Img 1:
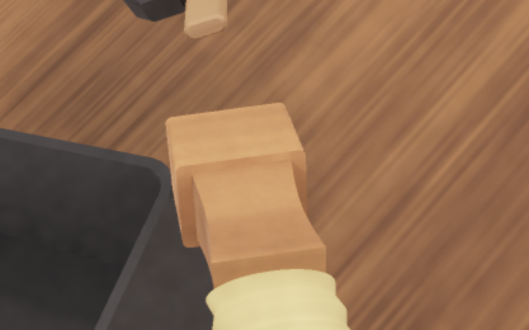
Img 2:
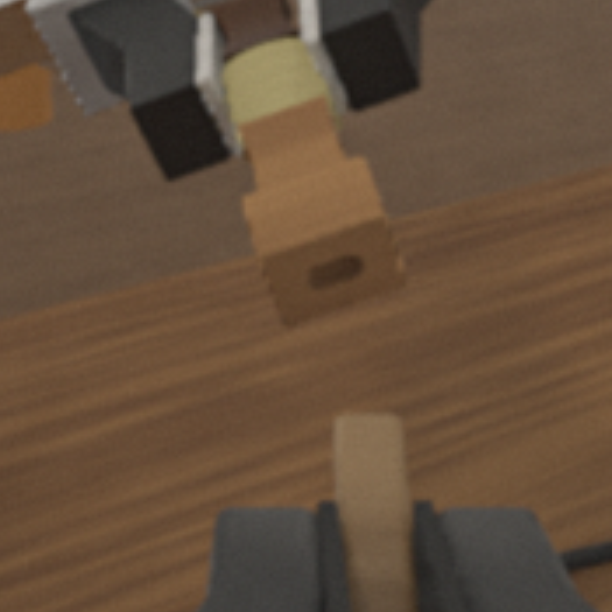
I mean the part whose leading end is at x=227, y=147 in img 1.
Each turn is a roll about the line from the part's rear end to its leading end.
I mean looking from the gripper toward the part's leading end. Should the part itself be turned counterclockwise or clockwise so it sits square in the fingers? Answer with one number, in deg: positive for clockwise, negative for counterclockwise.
+5
